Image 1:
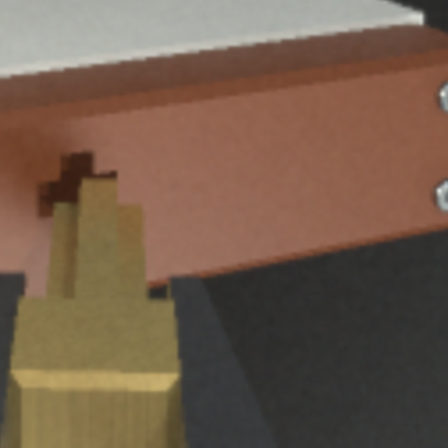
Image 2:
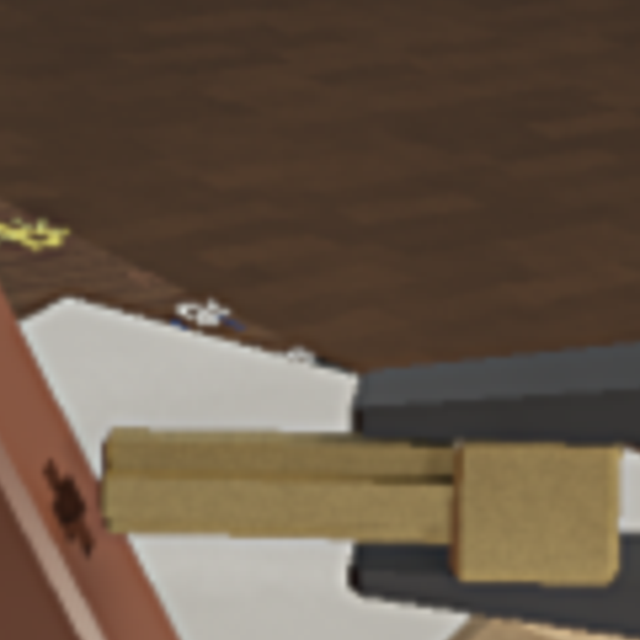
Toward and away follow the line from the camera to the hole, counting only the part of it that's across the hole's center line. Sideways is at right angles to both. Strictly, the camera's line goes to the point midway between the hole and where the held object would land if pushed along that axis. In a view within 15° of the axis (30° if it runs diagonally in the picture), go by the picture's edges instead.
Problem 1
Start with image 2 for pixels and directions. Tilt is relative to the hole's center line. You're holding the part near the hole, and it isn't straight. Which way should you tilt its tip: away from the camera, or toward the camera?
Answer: away

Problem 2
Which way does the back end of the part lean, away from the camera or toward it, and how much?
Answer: Away from the camera, 8 degrees.

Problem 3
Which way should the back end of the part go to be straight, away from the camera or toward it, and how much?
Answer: Toward the camera, 8 degrees.

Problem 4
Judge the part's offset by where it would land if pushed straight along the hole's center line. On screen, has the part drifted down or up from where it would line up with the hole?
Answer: Up

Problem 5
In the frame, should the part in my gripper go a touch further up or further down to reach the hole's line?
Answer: down

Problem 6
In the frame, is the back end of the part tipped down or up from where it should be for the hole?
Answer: down

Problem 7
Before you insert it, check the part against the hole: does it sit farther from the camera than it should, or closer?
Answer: Farther

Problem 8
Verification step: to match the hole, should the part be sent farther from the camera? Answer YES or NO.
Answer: NO
